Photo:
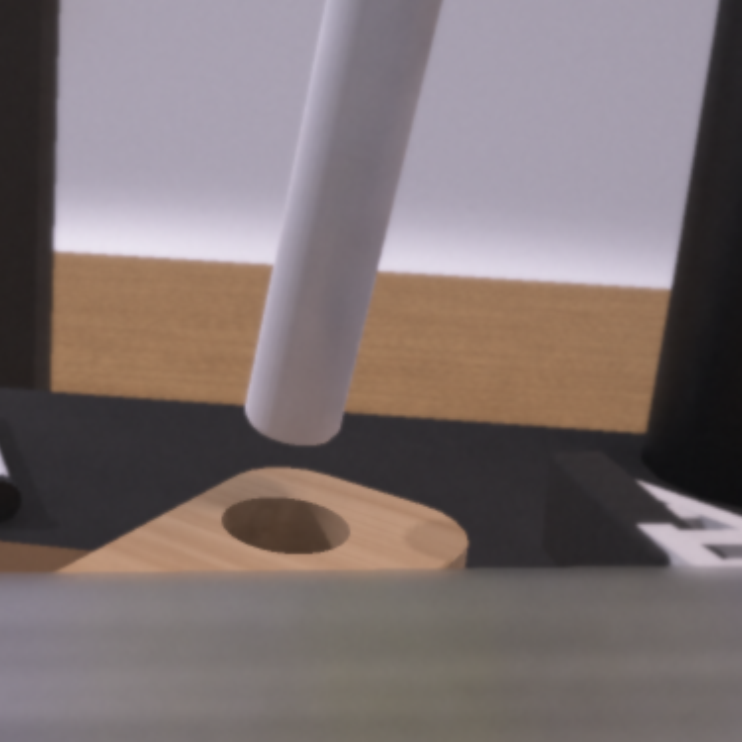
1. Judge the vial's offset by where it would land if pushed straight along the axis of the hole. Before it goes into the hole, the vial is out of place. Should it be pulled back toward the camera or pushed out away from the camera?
Pulled back
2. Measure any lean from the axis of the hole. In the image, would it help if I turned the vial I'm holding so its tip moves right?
Yes
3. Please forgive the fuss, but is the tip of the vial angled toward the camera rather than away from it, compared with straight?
No
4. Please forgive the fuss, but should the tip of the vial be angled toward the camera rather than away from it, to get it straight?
Yes
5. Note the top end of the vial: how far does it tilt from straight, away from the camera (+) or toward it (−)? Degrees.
-7.5°
